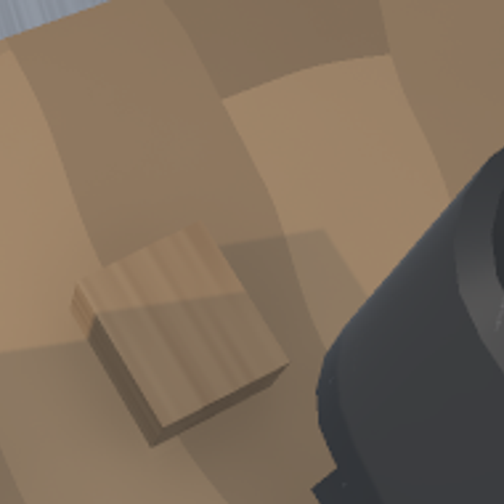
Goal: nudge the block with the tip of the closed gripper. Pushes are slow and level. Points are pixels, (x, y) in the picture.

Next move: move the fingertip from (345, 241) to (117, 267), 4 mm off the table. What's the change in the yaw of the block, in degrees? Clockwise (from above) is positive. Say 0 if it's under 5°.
-52
